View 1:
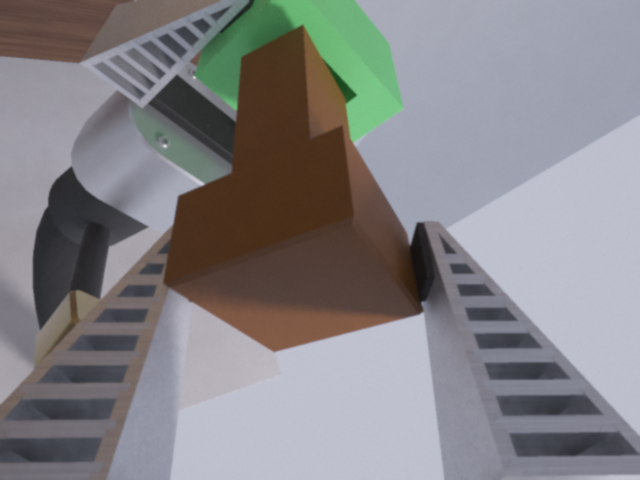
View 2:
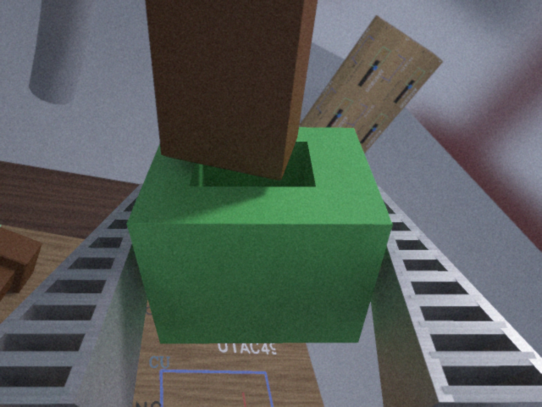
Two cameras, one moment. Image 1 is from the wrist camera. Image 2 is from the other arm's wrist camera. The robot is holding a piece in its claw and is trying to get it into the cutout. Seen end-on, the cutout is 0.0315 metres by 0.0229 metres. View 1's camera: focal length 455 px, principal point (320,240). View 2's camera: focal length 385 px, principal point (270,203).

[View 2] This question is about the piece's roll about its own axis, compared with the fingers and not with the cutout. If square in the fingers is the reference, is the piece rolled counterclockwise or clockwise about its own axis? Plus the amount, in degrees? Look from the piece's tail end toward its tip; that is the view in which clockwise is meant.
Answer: 28 degrees counterclockwise
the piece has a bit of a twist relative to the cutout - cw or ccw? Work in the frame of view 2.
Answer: cw
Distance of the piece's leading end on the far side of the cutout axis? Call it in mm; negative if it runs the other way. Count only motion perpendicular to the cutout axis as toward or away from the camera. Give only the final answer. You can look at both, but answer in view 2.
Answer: 1.6
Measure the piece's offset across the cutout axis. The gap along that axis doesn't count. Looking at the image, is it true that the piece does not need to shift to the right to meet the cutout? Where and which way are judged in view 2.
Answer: No
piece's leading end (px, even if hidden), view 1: (295,77)
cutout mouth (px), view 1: (303,85)
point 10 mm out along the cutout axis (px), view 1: (303,102)
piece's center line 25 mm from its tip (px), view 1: (297,126)
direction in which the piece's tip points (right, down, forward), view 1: [-0.05, -0.81, 0.59]
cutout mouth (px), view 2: (253,161)
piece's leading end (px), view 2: (233,149)
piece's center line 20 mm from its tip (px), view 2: (235,76)
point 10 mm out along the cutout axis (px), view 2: (253,128)
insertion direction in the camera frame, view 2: [-0.02, 0.78, 0.62]
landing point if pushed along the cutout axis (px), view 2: (234,159)
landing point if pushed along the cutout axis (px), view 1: (295,72)
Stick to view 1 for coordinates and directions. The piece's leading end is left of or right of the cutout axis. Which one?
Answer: left
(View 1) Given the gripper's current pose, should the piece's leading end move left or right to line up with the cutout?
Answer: right
